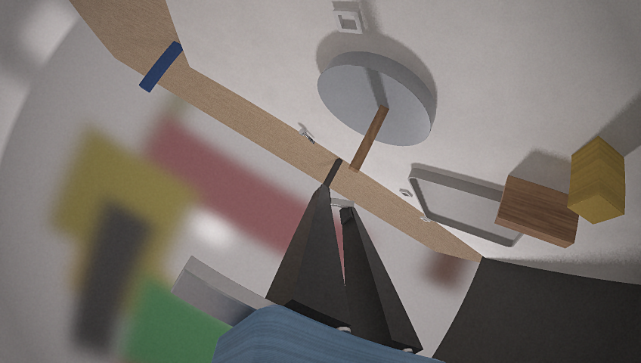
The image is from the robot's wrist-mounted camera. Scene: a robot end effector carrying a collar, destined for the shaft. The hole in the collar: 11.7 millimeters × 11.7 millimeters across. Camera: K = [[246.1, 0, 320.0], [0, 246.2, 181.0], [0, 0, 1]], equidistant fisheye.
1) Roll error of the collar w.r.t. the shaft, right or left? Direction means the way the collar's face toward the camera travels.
right
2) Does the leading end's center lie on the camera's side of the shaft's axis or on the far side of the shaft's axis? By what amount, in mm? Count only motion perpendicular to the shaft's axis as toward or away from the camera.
Can't tell exactly from this view: probably between 8.0 mm to the camera's side and 4.0 mm to the far side. I'd look again from closer, or from another side.
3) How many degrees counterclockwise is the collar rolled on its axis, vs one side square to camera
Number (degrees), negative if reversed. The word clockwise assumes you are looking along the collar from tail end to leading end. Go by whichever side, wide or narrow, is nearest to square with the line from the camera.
-26
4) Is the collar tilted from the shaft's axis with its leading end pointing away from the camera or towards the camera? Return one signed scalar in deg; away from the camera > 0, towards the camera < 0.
-1
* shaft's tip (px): (353, 169)
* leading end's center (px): (337, 200)
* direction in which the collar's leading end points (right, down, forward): [0.09, -0.98, 0.19]
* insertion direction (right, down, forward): [0.47, -0.86, 0.19]
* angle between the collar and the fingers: 54 degrees
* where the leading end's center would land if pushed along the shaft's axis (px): (353, 169)
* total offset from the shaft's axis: 1.1 mm
